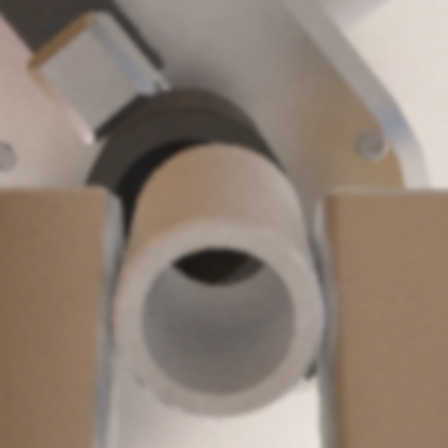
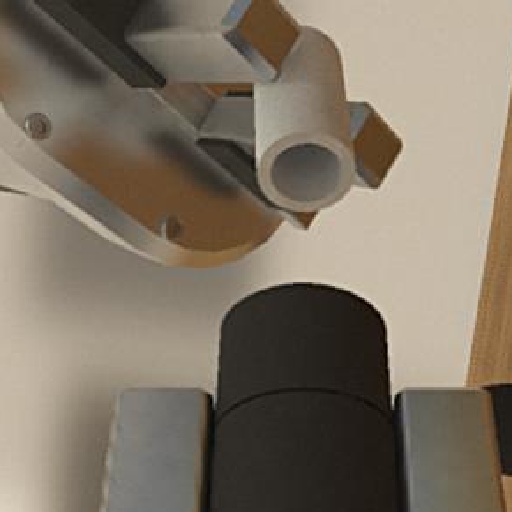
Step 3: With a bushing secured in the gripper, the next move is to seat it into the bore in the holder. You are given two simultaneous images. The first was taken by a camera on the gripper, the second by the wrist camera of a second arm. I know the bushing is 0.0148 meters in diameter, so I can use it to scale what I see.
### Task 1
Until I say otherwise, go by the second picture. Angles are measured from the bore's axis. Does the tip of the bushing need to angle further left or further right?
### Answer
Further left
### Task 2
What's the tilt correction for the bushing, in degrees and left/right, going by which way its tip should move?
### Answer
3° left
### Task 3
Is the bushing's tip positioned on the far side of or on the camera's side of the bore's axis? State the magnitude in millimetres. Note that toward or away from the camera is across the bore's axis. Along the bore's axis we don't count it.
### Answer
Camera's side, 3.8 mm
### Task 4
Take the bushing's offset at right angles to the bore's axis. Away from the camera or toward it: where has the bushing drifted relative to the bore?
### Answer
Toward it
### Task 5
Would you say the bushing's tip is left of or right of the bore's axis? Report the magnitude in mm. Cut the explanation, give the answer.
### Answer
Right, 0.5 mm
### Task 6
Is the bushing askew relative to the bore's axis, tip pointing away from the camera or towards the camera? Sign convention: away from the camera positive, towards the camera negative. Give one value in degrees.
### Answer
-4
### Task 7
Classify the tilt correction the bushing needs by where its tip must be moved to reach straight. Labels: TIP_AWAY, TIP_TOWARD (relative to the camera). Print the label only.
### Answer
TIP_AWAY
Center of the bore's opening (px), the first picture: [187, 215]
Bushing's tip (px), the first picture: [218, 227]
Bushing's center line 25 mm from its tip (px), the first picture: [218, 309]
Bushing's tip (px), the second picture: [306, 173]
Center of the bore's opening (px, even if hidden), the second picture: [303, 334]
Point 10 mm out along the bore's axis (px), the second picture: [303, 278]
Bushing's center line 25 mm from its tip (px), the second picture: [298, 75]
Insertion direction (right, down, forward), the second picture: [0.02, 0.86, -0.51]
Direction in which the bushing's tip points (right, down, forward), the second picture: [0.07, 0.82, -0.57]
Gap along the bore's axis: 27.0 mm
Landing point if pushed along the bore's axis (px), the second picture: [307, 317]
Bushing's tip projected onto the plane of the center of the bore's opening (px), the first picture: [211, 189]
